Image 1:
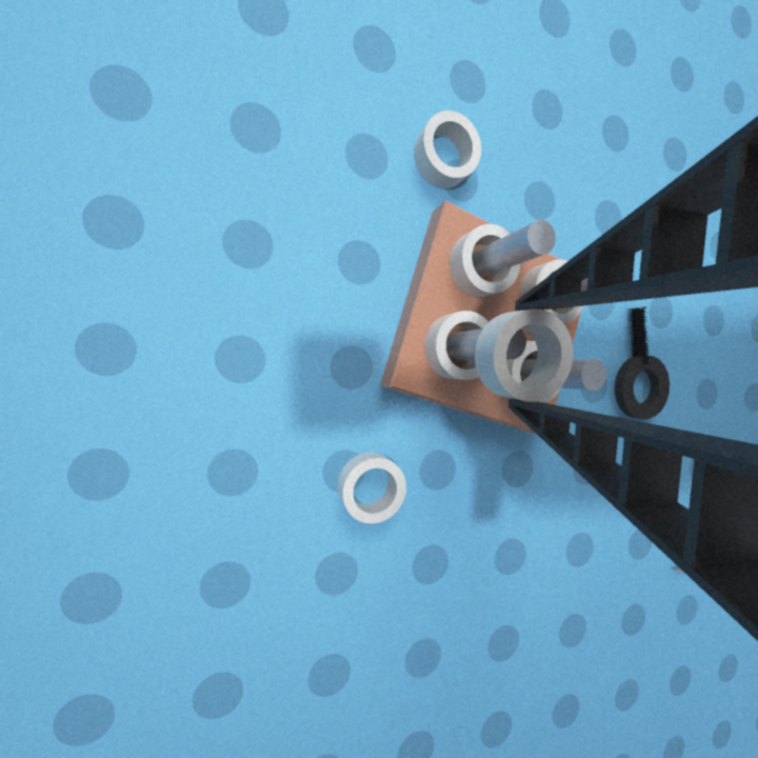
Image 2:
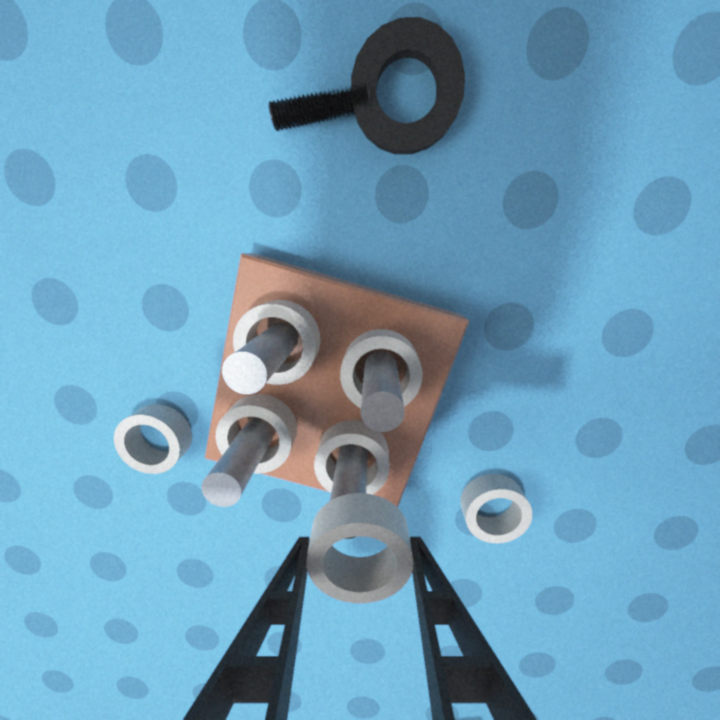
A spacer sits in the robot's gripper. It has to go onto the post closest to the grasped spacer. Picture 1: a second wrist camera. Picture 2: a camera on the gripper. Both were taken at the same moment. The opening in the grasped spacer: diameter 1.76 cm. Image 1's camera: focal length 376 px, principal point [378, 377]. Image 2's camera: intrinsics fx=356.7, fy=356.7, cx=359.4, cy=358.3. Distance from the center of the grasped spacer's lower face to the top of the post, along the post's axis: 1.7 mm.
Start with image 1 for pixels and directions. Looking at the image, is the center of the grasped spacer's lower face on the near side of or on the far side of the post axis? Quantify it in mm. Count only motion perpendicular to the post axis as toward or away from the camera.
1 mm to the near side
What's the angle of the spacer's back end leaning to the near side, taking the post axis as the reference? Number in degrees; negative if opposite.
3
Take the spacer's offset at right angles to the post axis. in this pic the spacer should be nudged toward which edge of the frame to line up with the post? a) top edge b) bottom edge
a
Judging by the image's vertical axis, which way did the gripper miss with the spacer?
Down
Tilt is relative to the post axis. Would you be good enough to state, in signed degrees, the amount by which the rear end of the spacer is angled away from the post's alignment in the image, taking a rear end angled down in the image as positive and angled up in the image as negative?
+2°
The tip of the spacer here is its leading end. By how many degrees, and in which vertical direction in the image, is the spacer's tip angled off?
2° up
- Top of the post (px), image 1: [511, 342]
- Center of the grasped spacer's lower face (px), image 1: [512, 355]
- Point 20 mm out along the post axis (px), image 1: [563, 338]
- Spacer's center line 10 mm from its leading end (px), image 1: [534, 355]
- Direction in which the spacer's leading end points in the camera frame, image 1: [-0.26, -0.08, 0.96]
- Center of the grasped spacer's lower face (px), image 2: [359, 531]
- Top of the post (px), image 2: [345, 523]
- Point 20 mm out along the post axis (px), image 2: [337, 592]
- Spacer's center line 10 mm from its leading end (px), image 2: [359, 565]
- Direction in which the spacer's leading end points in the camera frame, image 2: [0.01, -0.33, 0.94]
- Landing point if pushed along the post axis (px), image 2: [360, 526]
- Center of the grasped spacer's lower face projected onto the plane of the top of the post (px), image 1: [508, 355]
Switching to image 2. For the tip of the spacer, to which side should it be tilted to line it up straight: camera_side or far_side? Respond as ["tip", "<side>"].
["tip", "far_side"]
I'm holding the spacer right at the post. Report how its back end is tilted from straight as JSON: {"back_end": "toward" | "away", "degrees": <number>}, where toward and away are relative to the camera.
{"back_end": "away", "degrees": 2}
